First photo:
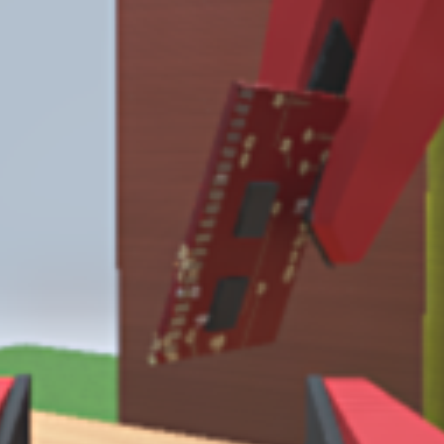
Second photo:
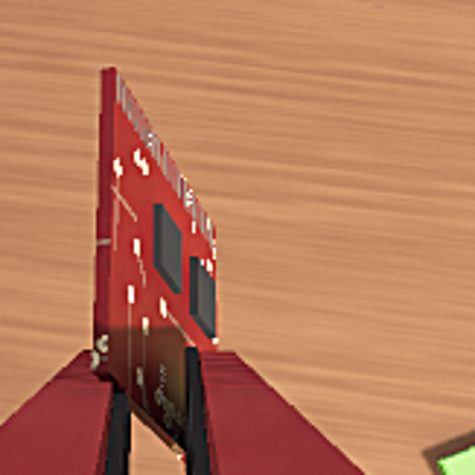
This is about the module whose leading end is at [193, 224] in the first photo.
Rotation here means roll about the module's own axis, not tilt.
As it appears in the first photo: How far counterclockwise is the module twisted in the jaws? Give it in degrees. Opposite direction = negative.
-18
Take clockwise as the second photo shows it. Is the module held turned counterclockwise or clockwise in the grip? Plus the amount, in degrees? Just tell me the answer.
counterclockwise, 18 degrees
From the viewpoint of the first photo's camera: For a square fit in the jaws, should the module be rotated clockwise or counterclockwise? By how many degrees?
counterclockwise, 18 degrees
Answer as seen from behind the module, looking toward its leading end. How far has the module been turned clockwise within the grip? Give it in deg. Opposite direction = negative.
-18
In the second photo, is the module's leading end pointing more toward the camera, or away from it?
away
